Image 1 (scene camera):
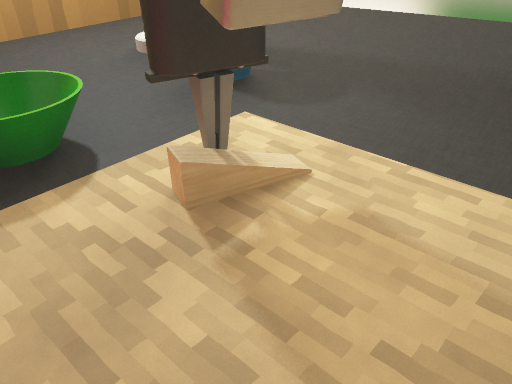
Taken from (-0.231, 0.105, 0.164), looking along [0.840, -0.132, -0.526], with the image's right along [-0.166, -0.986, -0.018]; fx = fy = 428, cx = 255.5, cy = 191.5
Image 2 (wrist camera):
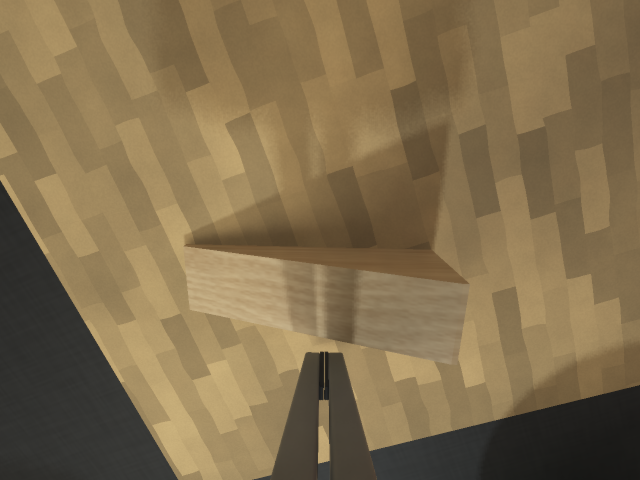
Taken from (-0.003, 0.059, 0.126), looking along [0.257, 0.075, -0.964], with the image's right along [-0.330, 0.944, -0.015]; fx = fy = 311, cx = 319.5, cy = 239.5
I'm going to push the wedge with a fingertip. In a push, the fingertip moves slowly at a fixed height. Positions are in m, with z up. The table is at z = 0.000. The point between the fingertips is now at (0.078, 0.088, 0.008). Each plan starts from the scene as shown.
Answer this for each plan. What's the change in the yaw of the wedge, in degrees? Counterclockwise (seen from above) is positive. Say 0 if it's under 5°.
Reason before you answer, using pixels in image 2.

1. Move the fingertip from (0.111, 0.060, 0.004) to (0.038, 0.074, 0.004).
Center of mass: (343, 291)
Path: (244, 392) to (325, 263)
Looking along the push, its line passes 0.011 m left of the center of mass.
Pushing on the left turns it clockwise.
Answer: -24

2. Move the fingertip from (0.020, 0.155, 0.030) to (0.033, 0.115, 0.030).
Center of mass: (343, 291)
Path: (568, 319) to (443, 316)
The line of the push goes through the center of mass.
That leaves almost no lever to turn it.
Answer: 0

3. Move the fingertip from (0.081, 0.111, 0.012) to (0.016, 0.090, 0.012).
Center of mass: (343, 291)
Path: (372, 386) to (384, 232)
Looking along the push, its line passes 0.014 m right of the center of mass.
Pushing on the right turns it counterclockwise.
Answer: 39

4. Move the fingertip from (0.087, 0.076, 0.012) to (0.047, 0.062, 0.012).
Center of mass: (343, 291)
Path: (290, 372) to (290, 281)
Looking along the push, its line passes 0.021 m left of the center of mass.
Pushing on the left turns it clockwise.
Answer: -26

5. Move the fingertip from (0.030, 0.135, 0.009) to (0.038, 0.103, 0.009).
Center of mass: (343, 291)
Path: (473, 298) to (393, 291)
The line of the push goes through the center of mass.
That leaves almost no lever to turn it.
Answer: 0
